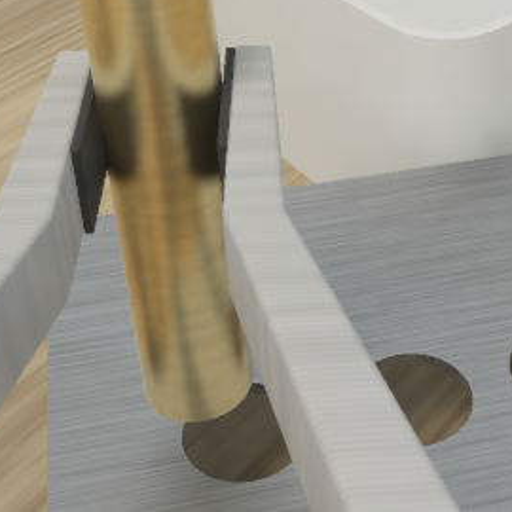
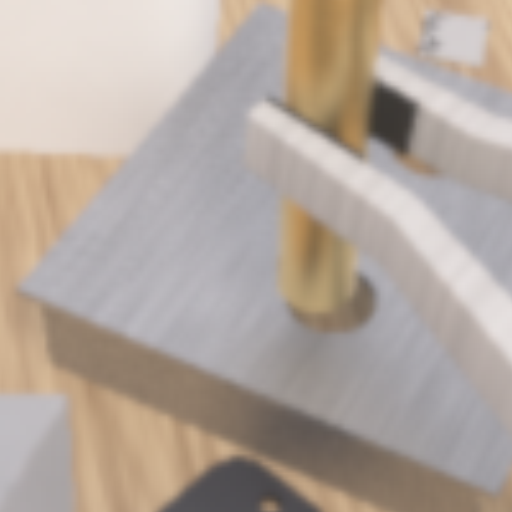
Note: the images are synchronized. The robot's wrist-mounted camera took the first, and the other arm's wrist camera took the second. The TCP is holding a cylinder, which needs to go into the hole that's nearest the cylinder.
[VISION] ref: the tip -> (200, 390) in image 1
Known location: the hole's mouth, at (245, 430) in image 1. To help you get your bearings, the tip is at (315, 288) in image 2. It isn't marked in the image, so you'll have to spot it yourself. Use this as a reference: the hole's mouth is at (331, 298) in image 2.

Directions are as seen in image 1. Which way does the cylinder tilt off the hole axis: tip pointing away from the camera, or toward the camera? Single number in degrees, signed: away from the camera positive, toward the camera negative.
0
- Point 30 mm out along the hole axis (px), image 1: (232, 258)
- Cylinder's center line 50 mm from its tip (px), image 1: (157, 72)
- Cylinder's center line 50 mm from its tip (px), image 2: (329, 87)
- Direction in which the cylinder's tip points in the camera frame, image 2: [-0.06, 0.62, 0.78]
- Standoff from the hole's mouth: 7.8 mm
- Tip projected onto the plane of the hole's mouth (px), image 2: (313, 315)
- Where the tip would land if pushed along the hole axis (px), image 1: (204, 431)
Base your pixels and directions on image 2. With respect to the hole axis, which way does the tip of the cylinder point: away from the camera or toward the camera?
Away
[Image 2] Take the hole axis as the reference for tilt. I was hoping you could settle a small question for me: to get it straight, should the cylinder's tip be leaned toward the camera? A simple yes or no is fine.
Yes
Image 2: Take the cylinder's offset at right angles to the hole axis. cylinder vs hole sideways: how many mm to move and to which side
3.1 mm, right
